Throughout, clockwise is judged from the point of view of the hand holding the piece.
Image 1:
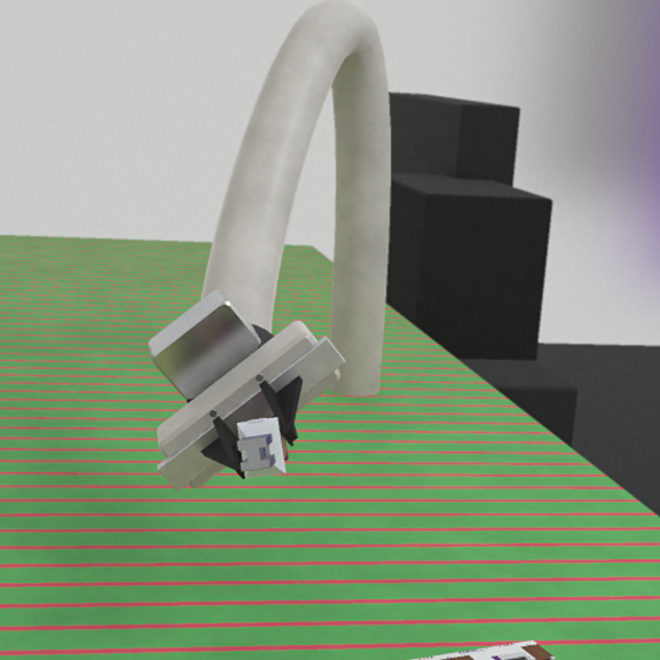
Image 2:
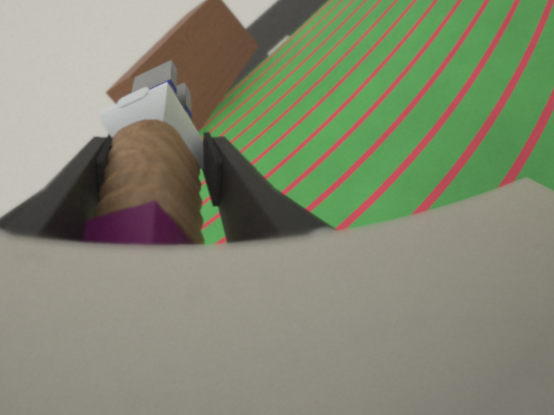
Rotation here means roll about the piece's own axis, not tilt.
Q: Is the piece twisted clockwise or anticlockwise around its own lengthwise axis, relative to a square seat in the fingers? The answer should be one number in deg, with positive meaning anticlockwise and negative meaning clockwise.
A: 29

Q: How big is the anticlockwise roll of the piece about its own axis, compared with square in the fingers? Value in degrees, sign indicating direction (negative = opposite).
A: 29
